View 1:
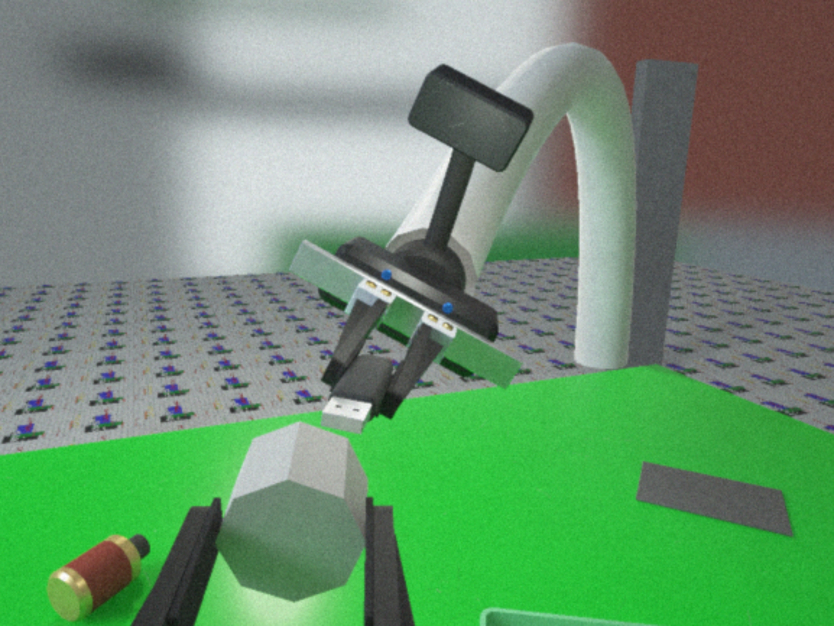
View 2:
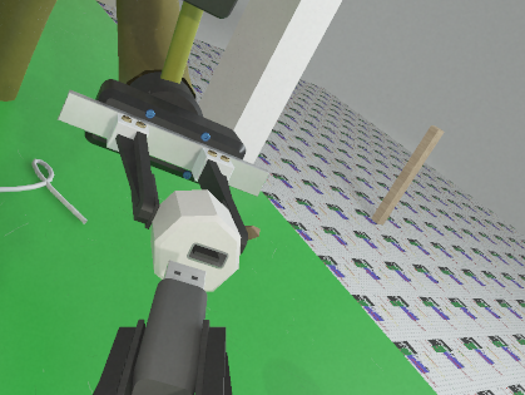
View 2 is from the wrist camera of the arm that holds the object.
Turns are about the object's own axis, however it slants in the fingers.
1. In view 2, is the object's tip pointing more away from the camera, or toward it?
Away
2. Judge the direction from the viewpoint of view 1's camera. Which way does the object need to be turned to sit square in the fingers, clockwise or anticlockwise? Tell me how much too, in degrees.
Clockwise, 19°
